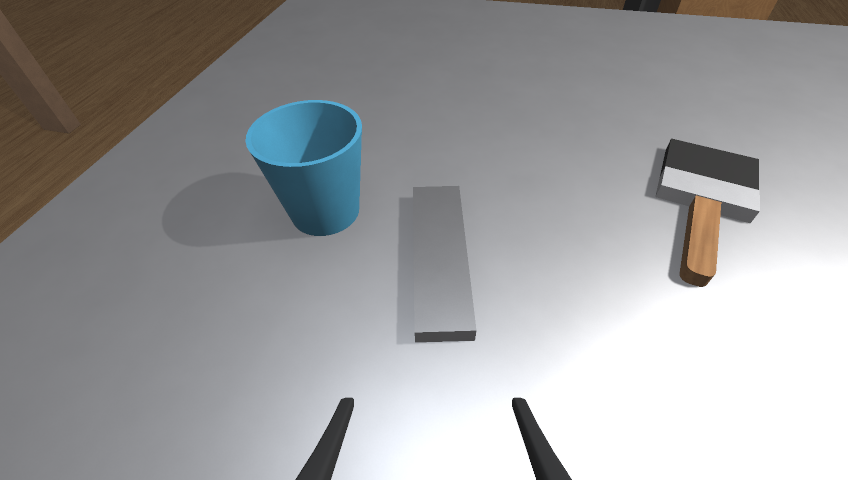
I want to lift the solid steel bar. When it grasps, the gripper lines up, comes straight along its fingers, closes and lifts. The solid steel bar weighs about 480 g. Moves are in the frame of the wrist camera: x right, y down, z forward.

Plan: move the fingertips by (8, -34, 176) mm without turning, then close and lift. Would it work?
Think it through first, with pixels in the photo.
Open fingertips: (404, 262) and (472, 262)
Their height above the table: 5 mm
Way in: clear.
The fingers overlap it by 14 mm from their tips.
Width at the pads: 37 mm
Once gripped, the pads press on it head-on.
Weight: about 480 g
Center of mass: (439, 254)
The pads can hold that.
Answer: Yes

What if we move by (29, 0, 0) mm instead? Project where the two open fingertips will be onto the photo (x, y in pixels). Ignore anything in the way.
(450, 402) and (609, 402)

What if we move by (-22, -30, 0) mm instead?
(280, 304) and (437, 304)
